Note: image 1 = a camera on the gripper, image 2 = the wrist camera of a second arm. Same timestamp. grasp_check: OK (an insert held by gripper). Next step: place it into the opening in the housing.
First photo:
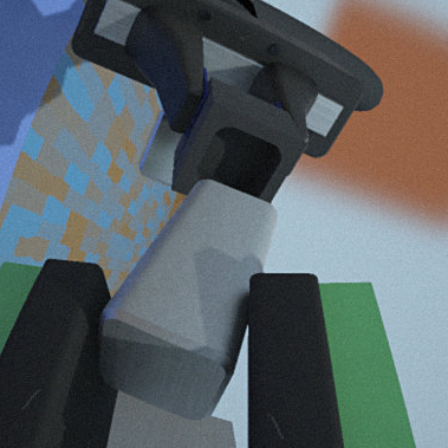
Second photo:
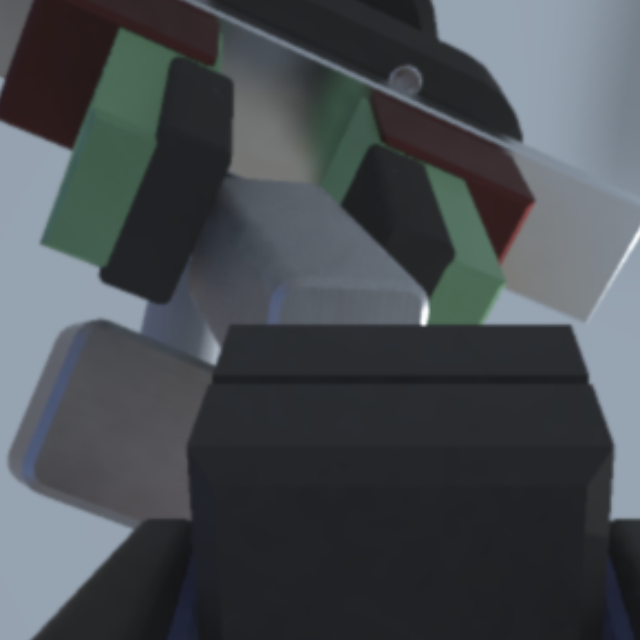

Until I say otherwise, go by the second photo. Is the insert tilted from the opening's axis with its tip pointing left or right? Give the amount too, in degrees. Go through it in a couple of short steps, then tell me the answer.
Tip at [345, 359]
30 mm back along its center line: [269, 259]
If it were straight, that would be at [355, 270]
The difference has a component of 85.2 px left
At about 8.62 px/mm, that's 85.2 / 8.62 = 9.9 mm
Its tail end leans asin(9.9 / 30) = 19° that way, so its tip points right
=> 19° right

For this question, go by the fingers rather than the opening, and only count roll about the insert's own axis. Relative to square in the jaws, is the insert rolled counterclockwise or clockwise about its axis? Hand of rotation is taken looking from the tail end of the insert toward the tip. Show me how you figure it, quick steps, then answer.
Across its tip, its midline runs from [274, 357] to [414, 360]
Square in the fingers, that would run from [279, 337] to [408, 380]
So it's rolled about 17° clockwise
=> clockwise

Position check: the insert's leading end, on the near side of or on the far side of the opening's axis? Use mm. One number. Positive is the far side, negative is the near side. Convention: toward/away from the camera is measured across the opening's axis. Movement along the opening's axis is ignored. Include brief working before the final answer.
Tip at [345, 359], opening at [400, 478]
Gap along the axis ≈ 27.5 mm
Pushed straight in, it lands at [332, 481]
Its miss has a component of 6.0 px to the far side
Scale that way ≈ 11.62 px/mm
Offset = 6.0 / 11.62 = 0.5 mm
=> +0.5

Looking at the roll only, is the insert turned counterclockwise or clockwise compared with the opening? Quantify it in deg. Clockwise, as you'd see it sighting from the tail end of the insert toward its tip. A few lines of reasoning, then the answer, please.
Across its tip, its midline runs from [274, 357] to [414, 360]
Matched to the opening, that would run from [273, 368] to [415, 350]
So it's rolled about 9° counterclockwise
=> 9° counterclockwise

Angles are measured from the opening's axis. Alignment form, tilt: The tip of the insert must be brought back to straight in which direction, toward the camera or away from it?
The tip must be brought back 2° toward the camera.

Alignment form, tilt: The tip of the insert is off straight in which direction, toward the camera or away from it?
The tip is off straight by 2° away from the camera.
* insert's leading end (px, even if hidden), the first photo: [228, 225]
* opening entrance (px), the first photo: [238, 167]
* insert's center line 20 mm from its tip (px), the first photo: [195, 292]
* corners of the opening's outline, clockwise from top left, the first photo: [221, 121], [287, 150], [253, 207], [189, 183]
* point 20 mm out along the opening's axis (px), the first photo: [247, 212]
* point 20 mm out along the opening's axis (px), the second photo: [400, 385]
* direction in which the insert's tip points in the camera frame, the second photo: [0.33, 0.41, -0.85]
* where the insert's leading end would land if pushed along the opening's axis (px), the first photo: [219, 158]
